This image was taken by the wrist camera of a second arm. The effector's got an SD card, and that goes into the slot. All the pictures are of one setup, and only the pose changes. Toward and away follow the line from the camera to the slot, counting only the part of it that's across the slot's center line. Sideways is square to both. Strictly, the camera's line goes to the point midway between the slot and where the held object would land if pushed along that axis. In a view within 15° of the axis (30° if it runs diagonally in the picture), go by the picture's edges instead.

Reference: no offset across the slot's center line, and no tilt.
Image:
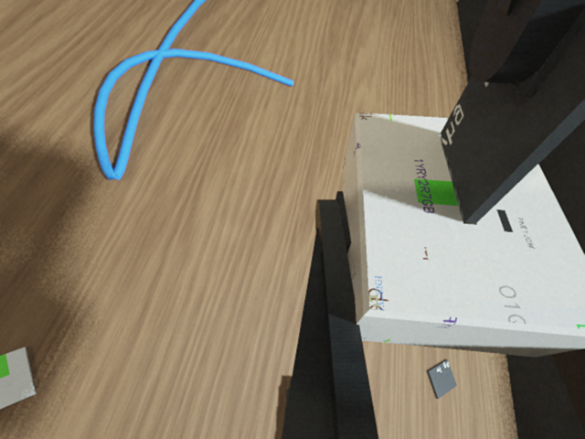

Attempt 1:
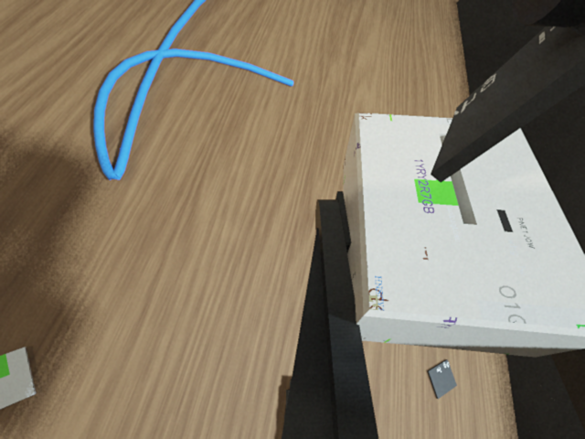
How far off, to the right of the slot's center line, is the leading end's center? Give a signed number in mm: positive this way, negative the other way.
-4.3
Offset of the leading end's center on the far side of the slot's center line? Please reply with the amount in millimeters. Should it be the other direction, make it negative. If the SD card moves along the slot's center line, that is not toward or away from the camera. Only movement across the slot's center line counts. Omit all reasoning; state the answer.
-4.8
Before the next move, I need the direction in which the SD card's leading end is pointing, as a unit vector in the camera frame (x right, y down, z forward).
[-0.37, 0.45, 0.81]
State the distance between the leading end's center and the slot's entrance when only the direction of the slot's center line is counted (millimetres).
9.9 mm

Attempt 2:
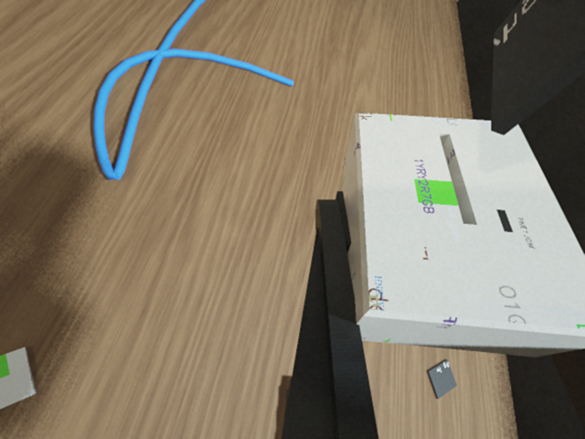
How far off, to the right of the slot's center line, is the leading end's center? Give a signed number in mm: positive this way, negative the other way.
-3.1
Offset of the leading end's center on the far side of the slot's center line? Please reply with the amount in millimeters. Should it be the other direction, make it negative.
+4.2
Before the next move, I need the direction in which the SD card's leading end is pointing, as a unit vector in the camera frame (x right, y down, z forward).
[-0.15, 0.38, 0.91]
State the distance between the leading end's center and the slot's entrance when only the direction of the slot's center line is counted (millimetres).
17.0 mm

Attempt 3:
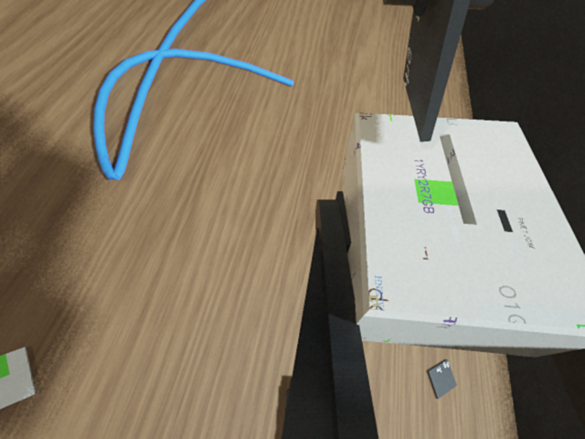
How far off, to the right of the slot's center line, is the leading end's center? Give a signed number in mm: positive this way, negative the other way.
-13.9
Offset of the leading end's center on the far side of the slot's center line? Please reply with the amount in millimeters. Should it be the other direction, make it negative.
+11.7
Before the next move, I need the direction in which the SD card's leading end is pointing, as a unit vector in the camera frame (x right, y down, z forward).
[0.17, 0.57, 0.81]
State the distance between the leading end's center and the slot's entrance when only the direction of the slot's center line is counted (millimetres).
3.1 mm

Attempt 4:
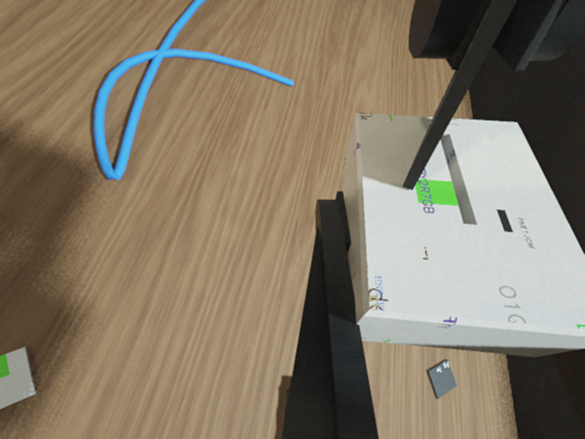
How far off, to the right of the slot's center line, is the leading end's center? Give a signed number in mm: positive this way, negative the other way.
-7.9
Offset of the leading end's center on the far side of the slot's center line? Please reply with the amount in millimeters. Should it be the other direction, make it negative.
+2.1
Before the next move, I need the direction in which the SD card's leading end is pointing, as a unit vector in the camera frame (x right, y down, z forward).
[0.01, 0.54, 0.84]
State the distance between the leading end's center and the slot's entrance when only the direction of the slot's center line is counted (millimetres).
0.3 mm

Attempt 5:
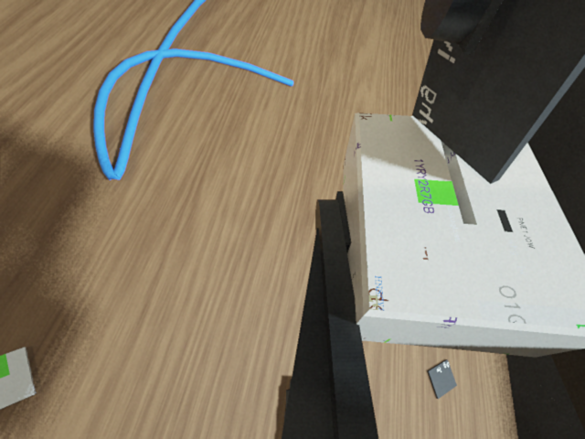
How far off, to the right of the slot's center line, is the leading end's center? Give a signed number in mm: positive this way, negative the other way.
-4.0
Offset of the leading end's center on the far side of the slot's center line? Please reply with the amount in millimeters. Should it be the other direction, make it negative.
+5.7
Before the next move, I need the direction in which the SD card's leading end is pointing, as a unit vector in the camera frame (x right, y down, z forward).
[0.11, 0.54, 0.83]
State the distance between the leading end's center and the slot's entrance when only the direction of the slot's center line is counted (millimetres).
1.3 mm

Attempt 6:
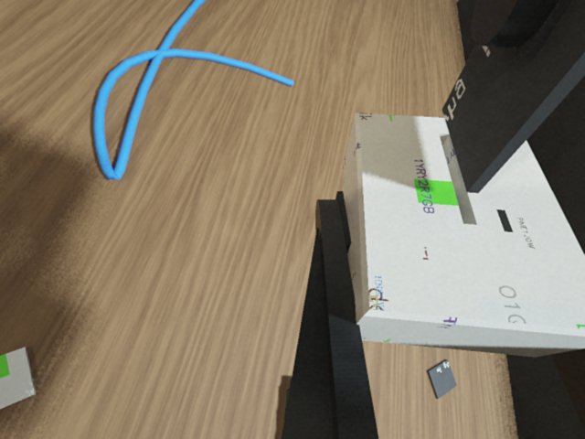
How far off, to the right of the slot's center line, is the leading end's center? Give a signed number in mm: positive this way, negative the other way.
-2.6
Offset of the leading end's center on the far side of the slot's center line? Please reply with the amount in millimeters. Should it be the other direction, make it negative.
+4.1
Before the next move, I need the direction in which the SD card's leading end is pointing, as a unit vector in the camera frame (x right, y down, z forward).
[0.00, 0.54, 0.84]
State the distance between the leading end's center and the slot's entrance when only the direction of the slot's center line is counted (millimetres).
2.7 mm

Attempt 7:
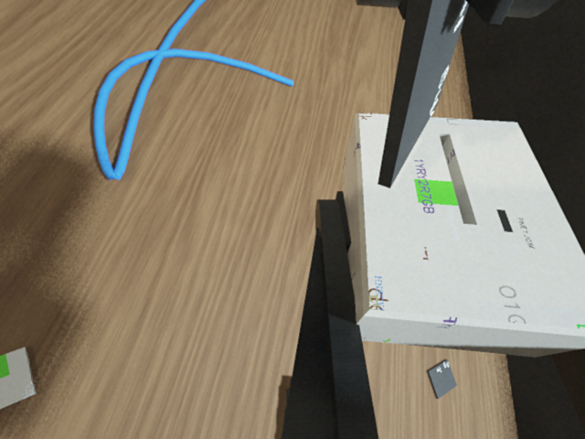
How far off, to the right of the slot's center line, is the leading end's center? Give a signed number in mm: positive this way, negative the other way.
-10.1
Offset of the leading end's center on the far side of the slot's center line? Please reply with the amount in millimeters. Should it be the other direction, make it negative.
-7.7
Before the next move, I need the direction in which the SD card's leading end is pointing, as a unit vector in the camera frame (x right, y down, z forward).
[0.12, 0.59, 0.80]
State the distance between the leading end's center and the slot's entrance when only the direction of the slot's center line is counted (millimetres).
9.0 mm
